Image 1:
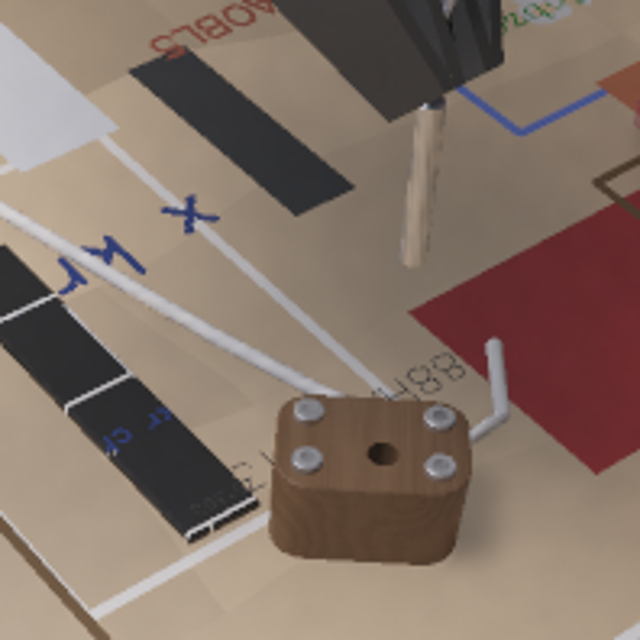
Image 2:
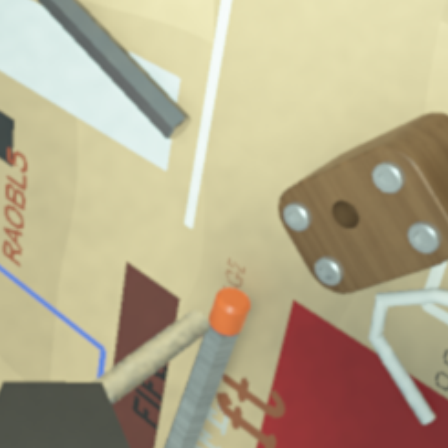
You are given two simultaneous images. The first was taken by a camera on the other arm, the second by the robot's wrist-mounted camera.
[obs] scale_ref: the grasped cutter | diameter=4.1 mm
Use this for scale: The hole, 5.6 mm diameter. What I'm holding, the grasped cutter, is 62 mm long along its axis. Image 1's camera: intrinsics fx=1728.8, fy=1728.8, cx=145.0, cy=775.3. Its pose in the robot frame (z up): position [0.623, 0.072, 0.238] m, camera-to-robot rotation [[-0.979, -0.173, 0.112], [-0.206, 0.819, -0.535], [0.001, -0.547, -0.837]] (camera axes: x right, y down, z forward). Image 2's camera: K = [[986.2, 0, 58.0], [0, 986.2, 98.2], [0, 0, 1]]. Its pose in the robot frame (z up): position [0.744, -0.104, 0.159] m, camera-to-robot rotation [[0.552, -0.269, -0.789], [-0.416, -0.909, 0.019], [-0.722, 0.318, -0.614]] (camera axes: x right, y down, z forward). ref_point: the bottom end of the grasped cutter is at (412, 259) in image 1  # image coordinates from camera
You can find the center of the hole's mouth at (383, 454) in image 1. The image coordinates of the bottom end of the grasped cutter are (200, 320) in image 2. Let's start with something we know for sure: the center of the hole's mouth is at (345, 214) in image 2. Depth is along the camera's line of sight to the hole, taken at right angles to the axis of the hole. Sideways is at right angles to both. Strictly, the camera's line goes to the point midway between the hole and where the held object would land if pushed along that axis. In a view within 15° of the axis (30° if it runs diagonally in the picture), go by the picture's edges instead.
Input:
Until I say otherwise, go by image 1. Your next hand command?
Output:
It's lined up and straight, so slide it straight in.
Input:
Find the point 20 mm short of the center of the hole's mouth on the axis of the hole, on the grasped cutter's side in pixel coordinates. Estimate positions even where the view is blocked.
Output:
(397, 367)
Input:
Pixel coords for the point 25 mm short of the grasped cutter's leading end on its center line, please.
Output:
(430, 117)
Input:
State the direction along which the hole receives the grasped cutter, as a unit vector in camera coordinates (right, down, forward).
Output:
[0.00, 0.55, 0.84]
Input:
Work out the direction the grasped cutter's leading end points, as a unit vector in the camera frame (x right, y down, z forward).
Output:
[0.03, 0.55, 0.83]
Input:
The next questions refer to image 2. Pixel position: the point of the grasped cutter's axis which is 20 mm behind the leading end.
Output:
(113, 384)
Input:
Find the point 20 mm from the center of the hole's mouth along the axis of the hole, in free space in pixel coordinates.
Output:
(280, 261)
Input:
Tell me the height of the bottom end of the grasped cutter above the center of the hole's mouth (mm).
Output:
42 mm
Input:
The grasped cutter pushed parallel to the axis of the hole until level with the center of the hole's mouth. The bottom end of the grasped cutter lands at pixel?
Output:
(347, 215)
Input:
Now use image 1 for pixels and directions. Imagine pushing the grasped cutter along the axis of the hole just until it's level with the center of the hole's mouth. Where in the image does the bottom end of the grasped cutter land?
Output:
(381, 453)
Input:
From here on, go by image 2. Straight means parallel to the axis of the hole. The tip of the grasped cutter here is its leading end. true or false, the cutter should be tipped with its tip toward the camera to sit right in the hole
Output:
true
